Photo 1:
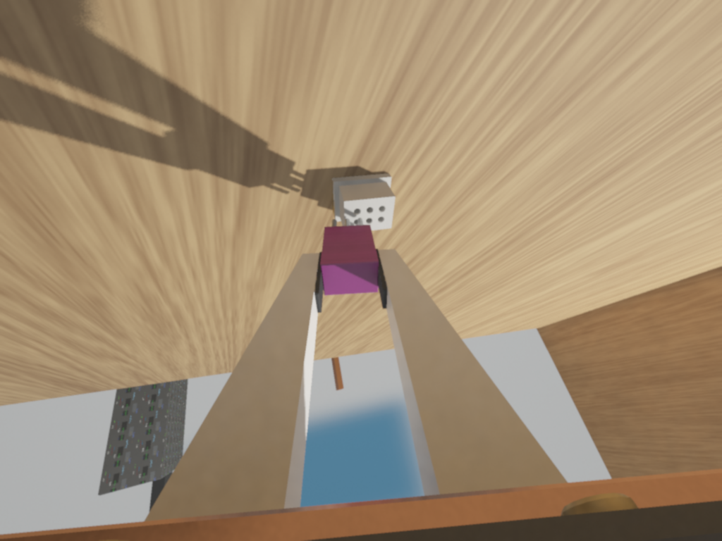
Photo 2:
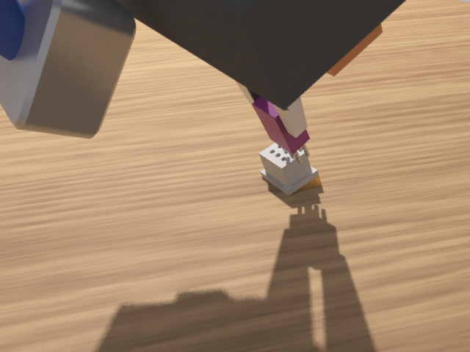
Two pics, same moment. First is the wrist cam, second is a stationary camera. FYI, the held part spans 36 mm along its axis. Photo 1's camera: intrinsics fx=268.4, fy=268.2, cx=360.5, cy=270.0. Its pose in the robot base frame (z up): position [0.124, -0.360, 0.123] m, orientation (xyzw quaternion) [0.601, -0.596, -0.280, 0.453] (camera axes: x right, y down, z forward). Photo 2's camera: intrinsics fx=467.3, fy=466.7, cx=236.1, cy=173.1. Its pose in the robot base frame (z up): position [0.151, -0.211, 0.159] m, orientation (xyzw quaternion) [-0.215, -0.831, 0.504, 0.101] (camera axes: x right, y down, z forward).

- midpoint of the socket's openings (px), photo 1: (369, 215)
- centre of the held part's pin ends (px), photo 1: (347, 226)
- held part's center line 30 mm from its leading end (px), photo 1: (349, 267)
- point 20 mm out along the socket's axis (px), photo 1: (383, 247)
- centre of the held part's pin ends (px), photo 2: (296, 153)
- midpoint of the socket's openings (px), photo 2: (282, 152)
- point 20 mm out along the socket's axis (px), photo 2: (271, 119)
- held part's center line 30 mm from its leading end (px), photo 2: (277, 112)
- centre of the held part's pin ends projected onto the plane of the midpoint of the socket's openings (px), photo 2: (297, 156)
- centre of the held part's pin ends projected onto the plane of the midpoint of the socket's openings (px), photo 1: (346, 224)
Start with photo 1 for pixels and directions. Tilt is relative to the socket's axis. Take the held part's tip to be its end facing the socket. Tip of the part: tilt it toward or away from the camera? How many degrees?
Toward, 14°
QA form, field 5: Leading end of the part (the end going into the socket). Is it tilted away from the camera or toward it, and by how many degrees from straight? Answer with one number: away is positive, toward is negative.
14°
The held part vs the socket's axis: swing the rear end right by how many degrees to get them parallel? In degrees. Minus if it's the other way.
5
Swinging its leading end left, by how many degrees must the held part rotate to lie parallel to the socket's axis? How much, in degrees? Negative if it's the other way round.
5
